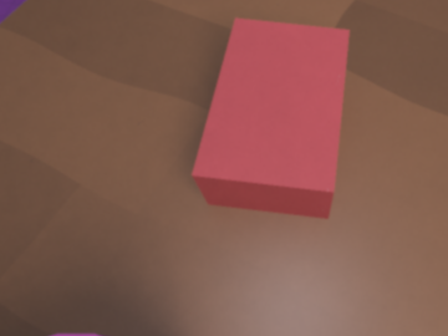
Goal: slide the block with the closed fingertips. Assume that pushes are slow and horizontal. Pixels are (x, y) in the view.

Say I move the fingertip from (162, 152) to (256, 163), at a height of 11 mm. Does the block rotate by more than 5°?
Yes.
